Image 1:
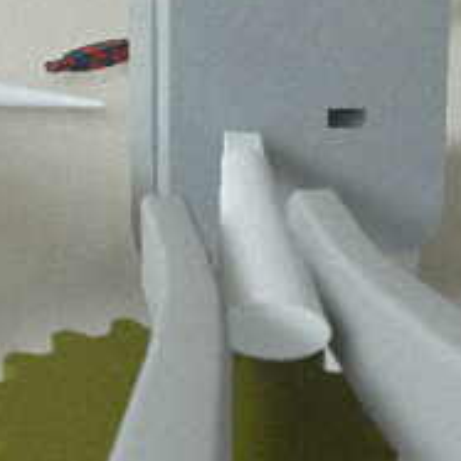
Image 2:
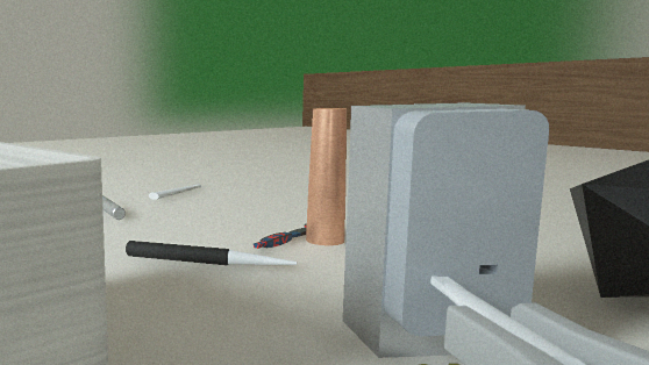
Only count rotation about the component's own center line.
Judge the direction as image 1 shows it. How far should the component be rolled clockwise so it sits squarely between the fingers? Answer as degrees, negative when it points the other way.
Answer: -3
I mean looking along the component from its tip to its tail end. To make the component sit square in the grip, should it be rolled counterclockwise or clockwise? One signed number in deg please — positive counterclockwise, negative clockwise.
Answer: -3
